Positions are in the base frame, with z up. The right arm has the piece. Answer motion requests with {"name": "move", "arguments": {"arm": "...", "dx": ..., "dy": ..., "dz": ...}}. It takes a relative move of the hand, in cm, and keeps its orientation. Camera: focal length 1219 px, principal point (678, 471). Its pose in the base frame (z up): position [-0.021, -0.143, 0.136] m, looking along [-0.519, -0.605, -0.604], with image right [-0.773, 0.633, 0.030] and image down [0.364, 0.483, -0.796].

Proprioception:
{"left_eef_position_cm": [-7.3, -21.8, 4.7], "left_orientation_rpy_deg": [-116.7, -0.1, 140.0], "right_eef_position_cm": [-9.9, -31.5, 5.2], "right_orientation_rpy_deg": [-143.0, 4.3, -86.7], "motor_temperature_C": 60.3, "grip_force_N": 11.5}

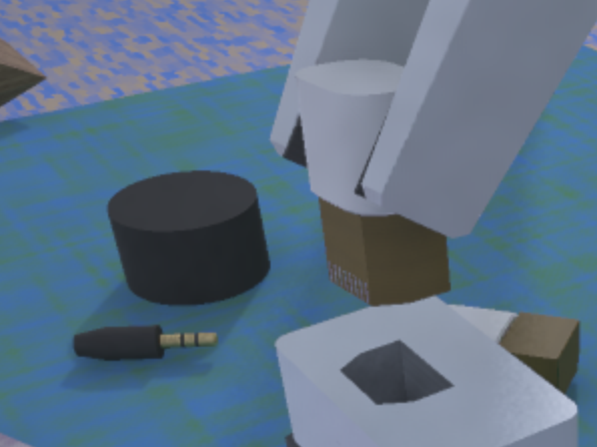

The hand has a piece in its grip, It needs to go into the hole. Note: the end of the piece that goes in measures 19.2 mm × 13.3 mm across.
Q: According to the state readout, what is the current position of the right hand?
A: [-9.9, -31.5, 5.2]

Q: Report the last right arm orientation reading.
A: [-143.0, 4.3, -86.7]

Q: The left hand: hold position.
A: {"name": "move", "arguments": {"arm": "left", "dx": 0.0, "dy": 0.0, "dz": 0.0}}

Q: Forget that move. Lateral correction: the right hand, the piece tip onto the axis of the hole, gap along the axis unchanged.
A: {"name": "move", "arguments": {"arm": "right", "dx": 0.0, "dy": -0.1, "dz": 0.0}}
